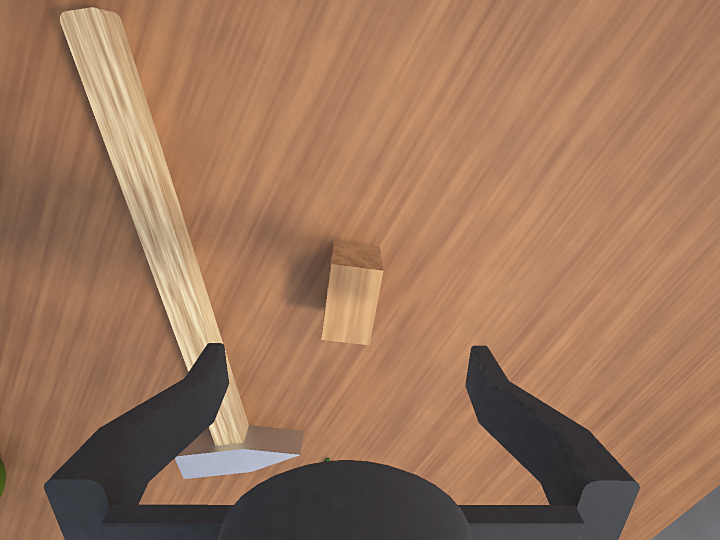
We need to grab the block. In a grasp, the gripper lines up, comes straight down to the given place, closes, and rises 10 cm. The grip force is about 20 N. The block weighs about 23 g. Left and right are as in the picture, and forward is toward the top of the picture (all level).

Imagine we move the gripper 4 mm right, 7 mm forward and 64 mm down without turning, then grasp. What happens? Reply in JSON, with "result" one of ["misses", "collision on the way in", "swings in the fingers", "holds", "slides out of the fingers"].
{"result": "holds"}

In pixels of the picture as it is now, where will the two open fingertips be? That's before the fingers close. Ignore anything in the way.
(264, 277) and (447, 280)

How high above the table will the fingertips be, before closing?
26 mm

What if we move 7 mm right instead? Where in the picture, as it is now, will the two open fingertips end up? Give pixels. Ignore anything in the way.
(245, 365) and (485, 366)

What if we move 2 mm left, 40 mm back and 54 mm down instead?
(258, 363) and (433, 364)

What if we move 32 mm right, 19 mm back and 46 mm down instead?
(318, 338) and (504, 340)

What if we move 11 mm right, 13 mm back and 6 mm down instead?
(260, 381) and (486, 382)
